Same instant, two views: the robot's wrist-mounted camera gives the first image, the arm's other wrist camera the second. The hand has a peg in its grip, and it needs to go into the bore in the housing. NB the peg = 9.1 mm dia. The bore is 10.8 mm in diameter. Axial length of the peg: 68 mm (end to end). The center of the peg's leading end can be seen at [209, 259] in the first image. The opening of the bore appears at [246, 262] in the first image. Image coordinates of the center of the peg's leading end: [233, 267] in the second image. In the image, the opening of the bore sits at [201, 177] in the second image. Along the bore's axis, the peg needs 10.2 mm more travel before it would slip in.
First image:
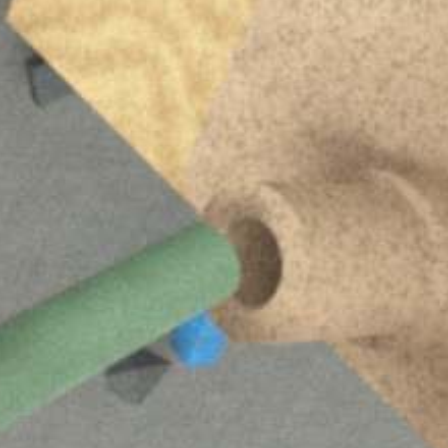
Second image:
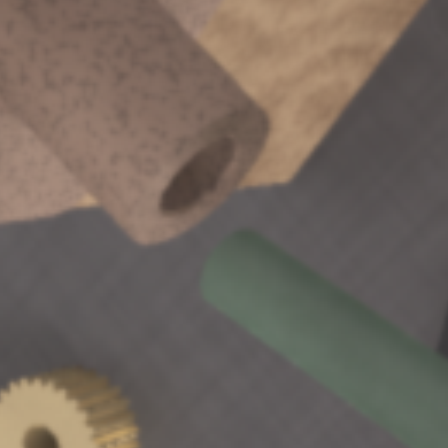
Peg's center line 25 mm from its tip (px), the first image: [41, 352]
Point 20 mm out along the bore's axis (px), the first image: [118, 265]
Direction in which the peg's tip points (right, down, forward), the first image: [0.78, -0.29, 0.55]
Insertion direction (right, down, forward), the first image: [0.83, 0.07, 0.55]
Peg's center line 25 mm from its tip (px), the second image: [404, 386]
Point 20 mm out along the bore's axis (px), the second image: [326, 308]
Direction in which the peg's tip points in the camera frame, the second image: [-0.74, -0.53, 0.42]
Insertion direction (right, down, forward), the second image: [-0.69, -0.72, 0.11]
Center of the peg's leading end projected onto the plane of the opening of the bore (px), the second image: [169, 200]
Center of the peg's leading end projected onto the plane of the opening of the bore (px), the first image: [273, 257]
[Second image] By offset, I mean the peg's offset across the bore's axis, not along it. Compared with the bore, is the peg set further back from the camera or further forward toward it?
Further forward
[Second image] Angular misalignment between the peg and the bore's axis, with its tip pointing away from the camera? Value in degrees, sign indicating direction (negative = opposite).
+19
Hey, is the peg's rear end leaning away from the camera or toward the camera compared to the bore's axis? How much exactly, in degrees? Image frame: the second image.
Toward, 19°
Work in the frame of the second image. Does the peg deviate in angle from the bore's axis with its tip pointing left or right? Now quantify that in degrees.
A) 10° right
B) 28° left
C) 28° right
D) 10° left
D
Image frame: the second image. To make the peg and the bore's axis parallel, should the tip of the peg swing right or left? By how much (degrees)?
Right, 10°
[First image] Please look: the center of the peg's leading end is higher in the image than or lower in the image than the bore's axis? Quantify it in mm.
Higher, 0.4 mm
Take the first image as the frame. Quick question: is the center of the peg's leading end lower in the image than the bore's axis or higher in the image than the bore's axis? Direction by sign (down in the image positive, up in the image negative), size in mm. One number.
-0.4
